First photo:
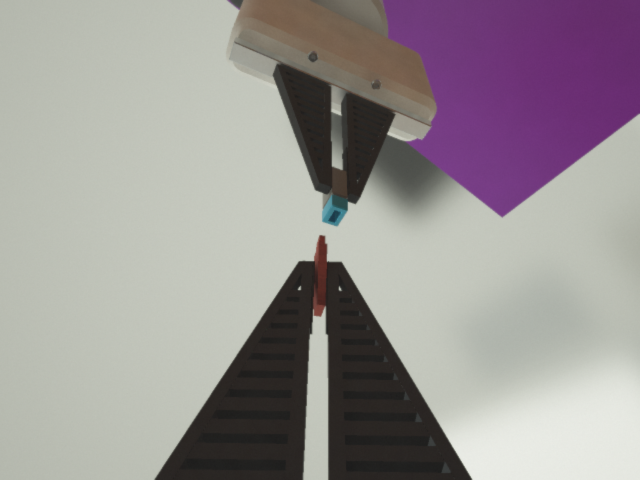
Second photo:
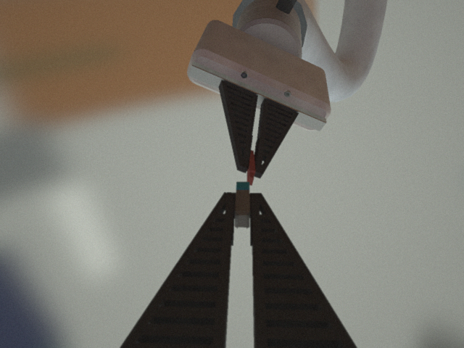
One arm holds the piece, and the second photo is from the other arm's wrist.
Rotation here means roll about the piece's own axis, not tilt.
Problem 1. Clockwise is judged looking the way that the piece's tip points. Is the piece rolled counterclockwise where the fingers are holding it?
no
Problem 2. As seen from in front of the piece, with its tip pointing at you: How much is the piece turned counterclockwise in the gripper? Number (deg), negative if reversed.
11
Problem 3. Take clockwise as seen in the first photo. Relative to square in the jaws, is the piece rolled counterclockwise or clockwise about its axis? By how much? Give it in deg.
11° clockwise
